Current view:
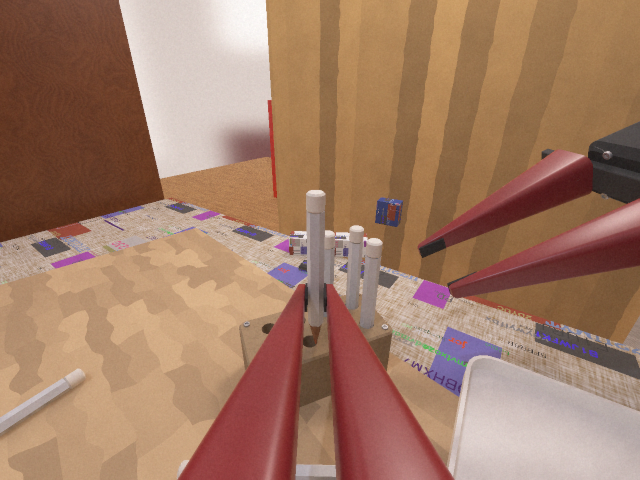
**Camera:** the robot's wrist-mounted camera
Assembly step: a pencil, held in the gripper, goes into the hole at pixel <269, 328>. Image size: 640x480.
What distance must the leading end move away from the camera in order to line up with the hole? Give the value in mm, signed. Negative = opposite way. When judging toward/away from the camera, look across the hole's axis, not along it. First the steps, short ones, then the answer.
Leading end at (315, 343), hole at (269, 328)
Gap along the axis ≈ 0.1 mm
Pushed straight in, it lands at (315, 343)
Its miss has a component of 18.8 px nearer to the camera
Scale that way ≈ 1.11 px/mm
Offset = 18.8 / 1.11 = 16.9 mm
Answer: 16.9
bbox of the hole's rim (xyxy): [261, 323, 276, 333]
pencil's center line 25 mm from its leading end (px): (315, 312)
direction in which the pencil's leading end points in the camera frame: [0.00, 0.91, 0.42]
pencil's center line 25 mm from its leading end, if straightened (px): (315, 312)
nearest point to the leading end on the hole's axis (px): (269, 328)
